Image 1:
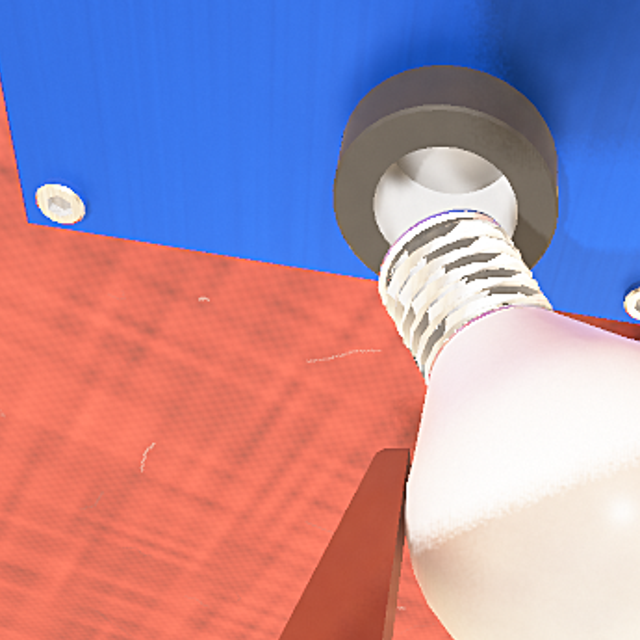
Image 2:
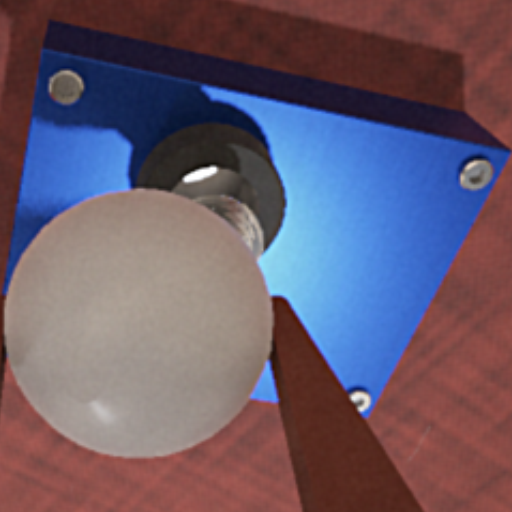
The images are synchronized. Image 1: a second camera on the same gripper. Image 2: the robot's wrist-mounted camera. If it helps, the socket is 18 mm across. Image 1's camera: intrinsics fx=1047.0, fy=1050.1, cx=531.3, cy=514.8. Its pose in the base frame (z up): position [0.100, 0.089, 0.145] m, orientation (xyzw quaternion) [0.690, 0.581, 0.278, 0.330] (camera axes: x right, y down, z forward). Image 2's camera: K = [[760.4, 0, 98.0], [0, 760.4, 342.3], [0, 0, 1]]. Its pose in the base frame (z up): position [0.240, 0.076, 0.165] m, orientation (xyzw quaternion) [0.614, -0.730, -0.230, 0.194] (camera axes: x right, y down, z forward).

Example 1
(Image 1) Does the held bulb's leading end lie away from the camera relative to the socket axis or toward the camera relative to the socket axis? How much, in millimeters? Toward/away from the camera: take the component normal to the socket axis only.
0 mm
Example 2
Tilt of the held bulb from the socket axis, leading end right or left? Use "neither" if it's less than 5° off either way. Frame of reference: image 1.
left
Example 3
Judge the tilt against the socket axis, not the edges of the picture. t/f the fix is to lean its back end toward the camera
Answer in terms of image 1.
true
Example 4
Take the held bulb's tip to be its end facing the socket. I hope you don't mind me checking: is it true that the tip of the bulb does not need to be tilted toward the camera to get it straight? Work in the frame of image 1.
Yes
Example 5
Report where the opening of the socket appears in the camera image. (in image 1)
(445, 211)
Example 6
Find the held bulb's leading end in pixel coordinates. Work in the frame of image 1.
(442, 262)
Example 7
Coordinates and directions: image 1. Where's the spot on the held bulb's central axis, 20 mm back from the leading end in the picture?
(510, 384)
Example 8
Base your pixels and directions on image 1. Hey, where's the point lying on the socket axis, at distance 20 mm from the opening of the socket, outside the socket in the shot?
(436, 317)
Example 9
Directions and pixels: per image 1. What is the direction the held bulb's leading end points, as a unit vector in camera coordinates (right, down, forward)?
[-0.42, -0.78, 0.47]
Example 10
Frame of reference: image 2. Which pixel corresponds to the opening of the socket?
(211, 213)
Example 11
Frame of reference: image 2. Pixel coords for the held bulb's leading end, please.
(218, 238)
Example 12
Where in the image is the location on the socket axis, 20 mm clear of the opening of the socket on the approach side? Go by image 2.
(226, 265)
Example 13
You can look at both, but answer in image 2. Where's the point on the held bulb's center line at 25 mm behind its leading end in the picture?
(170, 289)
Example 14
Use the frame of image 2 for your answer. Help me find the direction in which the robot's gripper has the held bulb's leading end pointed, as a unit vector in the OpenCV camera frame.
[0.42, -0.41, 0.81]
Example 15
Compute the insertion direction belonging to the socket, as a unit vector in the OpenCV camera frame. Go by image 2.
[0.00, -0.57, 0.82]
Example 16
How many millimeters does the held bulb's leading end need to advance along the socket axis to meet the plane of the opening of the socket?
10 mm
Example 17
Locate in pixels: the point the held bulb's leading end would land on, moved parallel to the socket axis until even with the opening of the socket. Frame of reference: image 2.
(211, 213)
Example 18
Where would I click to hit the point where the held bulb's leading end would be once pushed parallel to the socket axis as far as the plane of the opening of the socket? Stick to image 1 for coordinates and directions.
(446, 211)
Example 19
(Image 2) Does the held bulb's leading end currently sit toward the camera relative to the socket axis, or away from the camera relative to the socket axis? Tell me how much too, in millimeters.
0 mm
